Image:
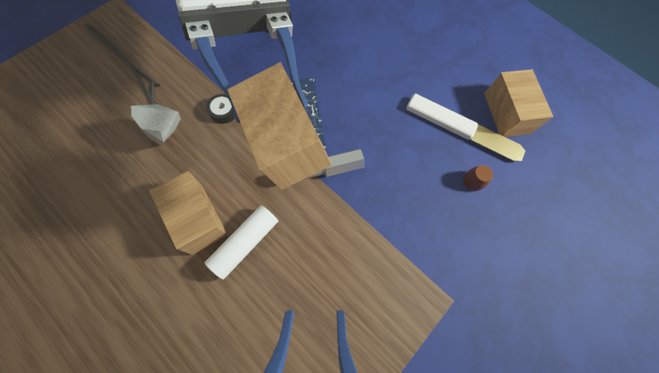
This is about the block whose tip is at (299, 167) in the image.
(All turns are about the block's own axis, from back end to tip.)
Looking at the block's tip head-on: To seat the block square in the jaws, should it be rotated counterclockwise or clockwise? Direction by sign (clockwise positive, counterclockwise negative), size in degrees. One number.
21.0
